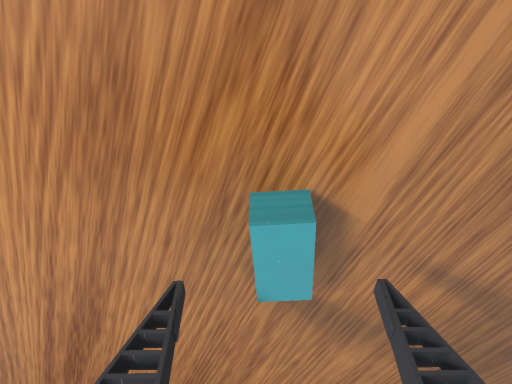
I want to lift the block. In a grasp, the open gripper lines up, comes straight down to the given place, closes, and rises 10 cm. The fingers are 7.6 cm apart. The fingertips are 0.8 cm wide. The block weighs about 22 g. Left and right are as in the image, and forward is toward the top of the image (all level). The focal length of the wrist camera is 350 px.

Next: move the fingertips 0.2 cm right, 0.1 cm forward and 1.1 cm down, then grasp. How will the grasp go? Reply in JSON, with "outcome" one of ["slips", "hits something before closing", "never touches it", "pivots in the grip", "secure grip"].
{"outcome": "secure grip"}
